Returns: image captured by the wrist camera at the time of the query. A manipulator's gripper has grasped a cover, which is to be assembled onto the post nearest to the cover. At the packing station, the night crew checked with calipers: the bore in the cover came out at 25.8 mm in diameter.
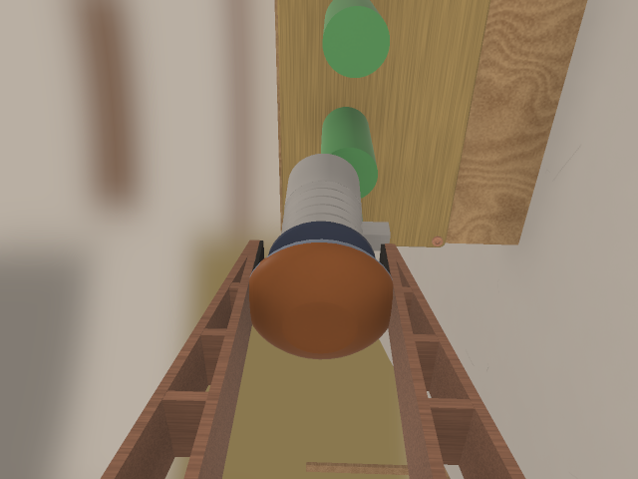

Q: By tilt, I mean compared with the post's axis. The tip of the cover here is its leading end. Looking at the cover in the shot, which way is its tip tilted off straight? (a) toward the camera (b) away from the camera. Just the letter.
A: a

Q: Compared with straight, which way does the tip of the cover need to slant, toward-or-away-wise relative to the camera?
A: Away from the camera

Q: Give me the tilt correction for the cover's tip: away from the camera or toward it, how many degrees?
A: Away from the camera, 6°

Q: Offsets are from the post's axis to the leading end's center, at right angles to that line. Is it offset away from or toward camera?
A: Away

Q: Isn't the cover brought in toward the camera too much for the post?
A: No

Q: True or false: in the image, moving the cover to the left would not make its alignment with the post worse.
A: False
